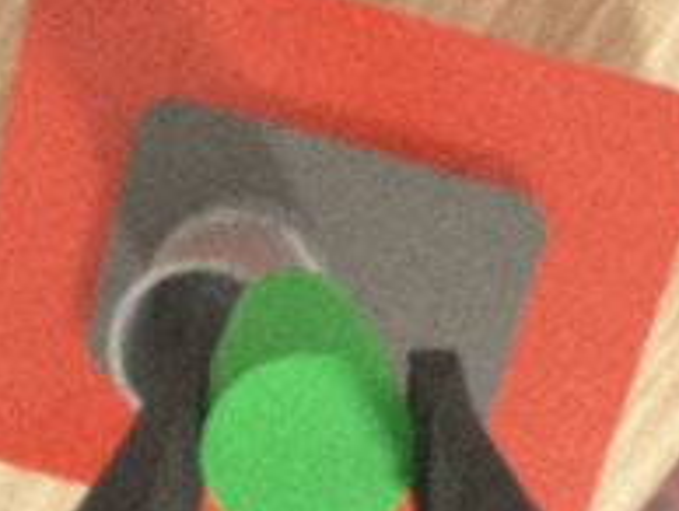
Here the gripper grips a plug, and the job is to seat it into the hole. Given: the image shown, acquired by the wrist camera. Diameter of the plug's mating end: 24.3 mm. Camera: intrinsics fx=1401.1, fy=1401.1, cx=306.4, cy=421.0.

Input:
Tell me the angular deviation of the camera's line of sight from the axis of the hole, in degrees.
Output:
15 degrees

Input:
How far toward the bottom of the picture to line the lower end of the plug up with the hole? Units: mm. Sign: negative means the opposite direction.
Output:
4.7

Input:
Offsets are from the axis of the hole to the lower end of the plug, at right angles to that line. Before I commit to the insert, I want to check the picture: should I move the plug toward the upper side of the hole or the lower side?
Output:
Move it toward the lower side in the picture.

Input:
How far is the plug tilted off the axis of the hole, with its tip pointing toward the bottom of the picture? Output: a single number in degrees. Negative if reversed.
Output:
-9

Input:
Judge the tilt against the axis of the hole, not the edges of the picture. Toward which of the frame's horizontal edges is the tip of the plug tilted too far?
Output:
Toward the top edge

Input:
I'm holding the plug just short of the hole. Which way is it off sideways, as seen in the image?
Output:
Right.

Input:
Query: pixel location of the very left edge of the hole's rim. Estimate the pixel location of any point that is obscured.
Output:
(119, 349)

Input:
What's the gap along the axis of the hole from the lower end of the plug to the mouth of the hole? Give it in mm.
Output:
Unclear when looking along the axis: probably 0 to 9 mm. A look from the side would settle it.

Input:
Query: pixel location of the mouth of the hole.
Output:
(200, 351)

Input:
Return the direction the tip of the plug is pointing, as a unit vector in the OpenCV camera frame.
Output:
[-0.05, -0.41, 0.91]

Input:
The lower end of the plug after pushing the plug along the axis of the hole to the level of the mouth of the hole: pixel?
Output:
(295, 321)

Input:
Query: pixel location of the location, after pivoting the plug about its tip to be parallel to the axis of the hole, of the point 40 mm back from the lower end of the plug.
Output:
(268, 395)

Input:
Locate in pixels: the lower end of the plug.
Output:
(293, 328)

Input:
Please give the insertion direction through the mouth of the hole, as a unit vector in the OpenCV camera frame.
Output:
[0.07, -0.26, 0.96]

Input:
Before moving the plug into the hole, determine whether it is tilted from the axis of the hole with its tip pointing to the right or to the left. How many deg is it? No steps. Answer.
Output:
Left, 7 degrees

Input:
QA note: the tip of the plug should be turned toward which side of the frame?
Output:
Right
